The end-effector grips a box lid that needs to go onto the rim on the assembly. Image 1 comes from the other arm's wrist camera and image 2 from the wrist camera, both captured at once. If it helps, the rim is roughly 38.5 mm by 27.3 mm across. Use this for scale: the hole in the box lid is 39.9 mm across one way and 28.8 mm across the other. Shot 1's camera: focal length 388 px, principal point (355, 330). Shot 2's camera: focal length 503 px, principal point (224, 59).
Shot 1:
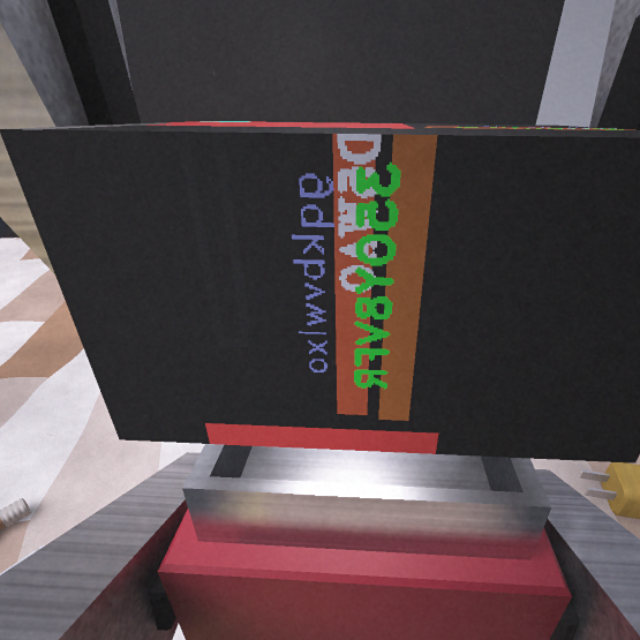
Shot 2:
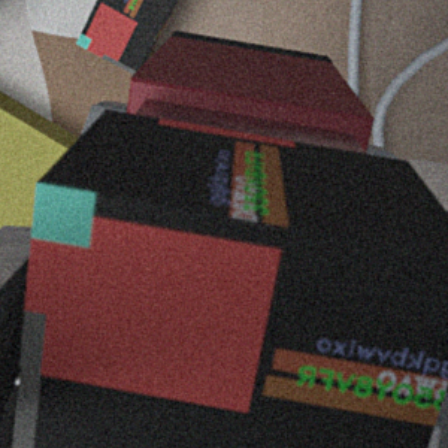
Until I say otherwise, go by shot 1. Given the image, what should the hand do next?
It's lined up and straight, so guide it straight on.
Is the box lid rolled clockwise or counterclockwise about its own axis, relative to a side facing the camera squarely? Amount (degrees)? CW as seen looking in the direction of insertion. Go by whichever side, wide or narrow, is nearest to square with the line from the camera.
Counterclockwise, 1°
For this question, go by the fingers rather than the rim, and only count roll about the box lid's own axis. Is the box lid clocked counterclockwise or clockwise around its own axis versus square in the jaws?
Clockwise
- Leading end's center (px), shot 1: (372, 351)
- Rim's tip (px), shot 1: (366, 410)
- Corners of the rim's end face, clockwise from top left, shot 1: (253, 350), (486, 359), (551, 507), (182, 488)
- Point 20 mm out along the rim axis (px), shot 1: (371, 269)
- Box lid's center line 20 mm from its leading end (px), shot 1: (379, 180)
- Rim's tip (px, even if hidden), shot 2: (235, 208)
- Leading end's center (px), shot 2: (237, 235)
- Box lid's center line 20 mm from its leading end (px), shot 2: (232, 331)
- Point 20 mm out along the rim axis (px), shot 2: (231, 282)
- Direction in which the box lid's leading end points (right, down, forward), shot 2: [0.05, -0.20, 0.98]
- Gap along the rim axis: 0.0091 m
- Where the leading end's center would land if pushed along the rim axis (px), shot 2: (238, 206)
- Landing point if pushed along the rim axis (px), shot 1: (370, 408)
